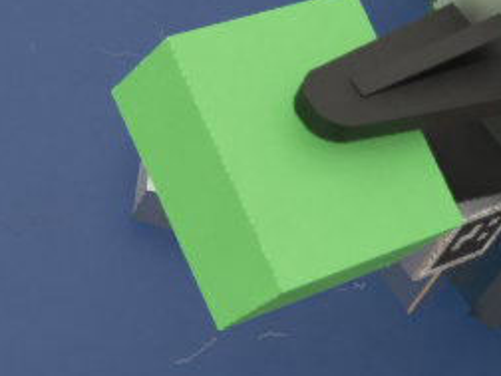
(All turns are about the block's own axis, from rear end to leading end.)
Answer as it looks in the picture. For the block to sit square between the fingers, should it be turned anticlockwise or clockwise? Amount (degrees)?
18° anticlockwise

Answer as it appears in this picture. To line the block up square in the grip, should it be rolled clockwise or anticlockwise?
Anticlockwise

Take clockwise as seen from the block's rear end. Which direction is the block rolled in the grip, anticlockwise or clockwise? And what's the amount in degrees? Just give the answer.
18° anticlockwise

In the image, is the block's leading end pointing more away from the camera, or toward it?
Toward
